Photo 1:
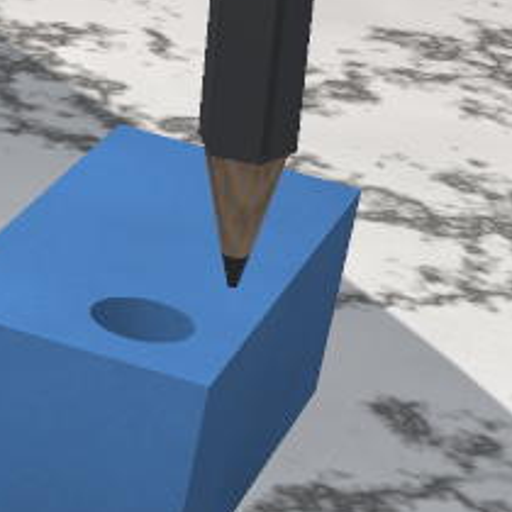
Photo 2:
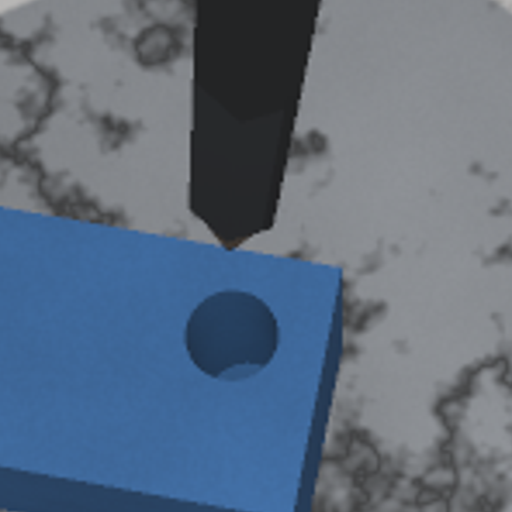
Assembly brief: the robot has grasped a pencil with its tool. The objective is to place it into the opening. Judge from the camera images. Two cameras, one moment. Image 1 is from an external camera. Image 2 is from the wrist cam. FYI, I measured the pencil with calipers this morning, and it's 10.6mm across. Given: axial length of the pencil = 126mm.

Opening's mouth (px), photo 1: x=142, y=319
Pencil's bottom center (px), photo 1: x=232, y=285
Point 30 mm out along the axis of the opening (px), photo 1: x=193, y=58
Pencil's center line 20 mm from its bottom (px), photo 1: x=249, y=117
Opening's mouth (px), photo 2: x=231, y=335
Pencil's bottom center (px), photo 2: x=229, y=246
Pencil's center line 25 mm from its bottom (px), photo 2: x=239, y=166
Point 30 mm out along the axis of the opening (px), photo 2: x=207, y=230
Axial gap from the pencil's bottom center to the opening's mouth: 6.1 mm
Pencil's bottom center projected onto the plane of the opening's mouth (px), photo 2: x=233, y=267
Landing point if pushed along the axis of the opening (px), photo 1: x=221, y=336
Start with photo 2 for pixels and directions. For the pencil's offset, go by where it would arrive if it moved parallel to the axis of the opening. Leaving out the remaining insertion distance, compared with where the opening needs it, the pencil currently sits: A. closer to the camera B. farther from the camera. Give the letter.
B
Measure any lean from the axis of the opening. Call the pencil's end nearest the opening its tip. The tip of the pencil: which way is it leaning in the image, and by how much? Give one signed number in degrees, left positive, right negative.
6°
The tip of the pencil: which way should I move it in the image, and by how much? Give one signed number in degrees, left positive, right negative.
-6°
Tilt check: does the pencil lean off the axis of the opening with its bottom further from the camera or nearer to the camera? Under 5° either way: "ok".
Further
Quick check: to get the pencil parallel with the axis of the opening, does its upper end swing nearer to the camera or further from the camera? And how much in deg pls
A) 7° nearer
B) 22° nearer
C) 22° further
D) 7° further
D
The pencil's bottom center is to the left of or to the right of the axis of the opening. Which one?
Right
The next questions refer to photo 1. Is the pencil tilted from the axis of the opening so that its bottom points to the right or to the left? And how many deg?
5° right
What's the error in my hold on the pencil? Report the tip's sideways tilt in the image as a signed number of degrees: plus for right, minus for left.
5°
